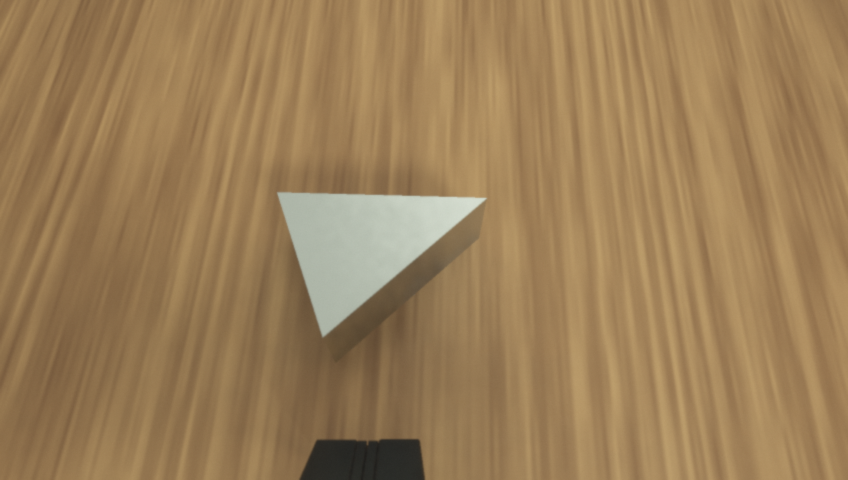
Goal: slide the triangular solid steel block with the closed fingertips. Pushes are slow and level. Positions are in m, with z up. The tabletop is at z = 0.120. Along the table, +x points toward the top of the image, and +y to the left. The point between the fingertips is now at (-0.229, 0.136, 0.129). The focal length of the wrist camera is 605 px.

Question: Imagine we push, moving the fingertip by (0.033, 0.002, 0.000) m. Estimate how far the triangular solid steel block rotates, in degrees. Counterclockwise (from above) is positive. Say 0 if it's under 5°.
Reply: -16
